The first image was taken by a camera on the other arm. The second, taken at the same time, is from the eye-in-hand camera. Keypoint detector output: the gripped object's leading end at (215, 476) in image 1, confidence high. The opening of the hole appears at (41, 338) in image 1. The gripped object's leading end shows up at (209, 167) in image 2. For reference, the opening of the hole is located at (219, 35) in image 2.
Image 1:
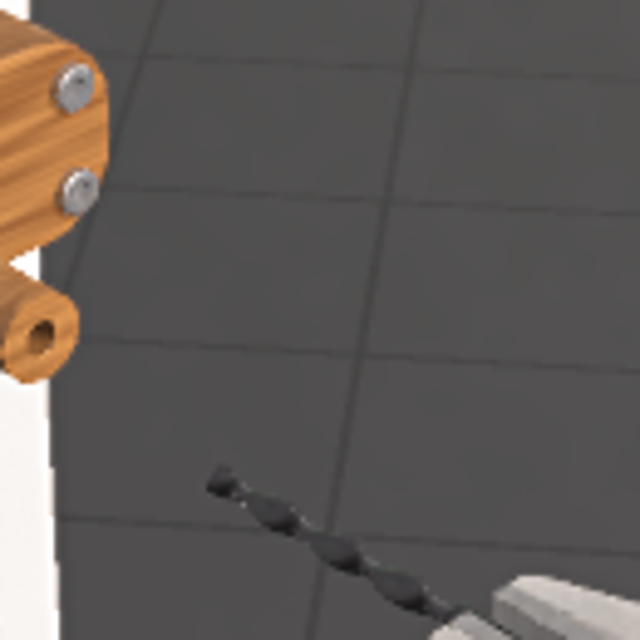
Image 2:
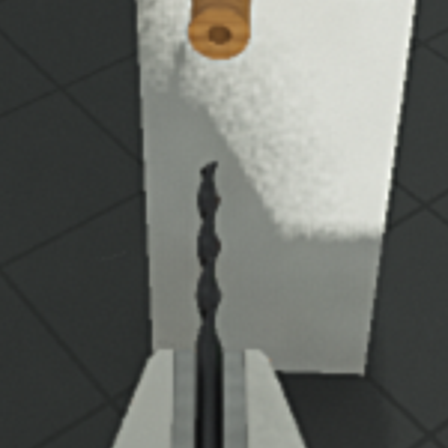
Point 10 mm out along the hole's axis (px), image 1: (111, 381)
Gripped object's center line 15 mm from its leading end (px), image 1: (339, 550)
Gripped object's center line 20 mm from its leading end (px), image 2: (209, 290)
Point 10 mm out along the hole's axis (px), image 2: (216, 79)
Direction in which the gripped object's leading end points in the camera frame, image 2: [0.00, -0.66, 0.75]
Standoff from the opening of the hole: 0.0242 m
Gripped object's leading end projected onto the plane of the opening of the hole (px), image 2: (216, 52)
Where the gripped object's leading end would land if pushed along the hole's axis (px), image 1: (40, 369)

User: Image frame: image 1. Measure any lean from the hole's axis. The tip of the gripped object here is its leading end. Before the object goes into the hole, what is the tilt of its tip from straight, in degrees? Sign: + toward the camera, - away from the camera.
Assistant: +3°

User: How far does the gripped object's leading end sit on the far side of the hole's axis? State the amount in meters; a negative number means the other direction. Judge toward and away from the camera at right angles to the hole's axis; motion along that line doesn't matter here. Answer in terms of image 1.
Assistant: 0.0021

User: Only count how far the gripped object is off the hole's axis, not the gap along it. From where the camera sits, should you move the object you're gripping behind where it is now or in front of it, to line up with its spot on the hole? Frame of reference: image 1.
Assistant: In front
